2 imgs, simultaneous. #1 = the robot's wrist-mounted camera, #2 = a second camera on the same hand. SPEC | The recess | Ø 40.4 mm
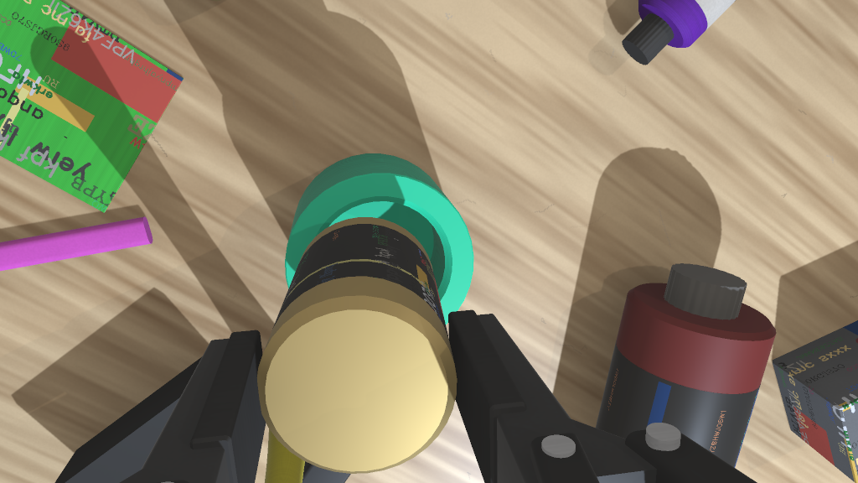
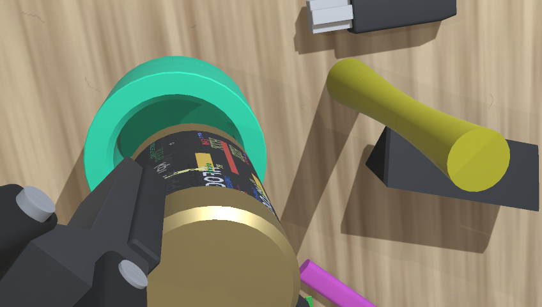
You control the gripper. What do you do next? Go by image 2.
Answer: Swing the gripped can's back end 3.1° to the left and 2.8° nearer to the camera, pivoting on its leading end. Move the gripped can 4.0 mm to the left and 3.4 mm nearer to the camera. Then push it straight in.
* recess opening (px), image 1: (381, 266)
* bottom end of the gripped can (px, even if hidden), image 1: (366, 280)
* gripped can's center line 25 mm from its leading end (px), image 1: (363, 314)
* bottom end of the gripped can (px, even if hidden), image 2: (190, 183)
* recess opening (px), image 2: (177, 162)
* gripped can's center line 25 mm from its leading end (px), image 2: (196, 217)
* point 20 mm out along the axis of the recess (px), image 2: (176, 182)
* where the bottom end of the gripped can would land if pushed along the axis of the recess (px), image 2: (189, 172)
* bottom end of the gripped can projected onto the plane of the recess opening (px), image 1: (364, 269)
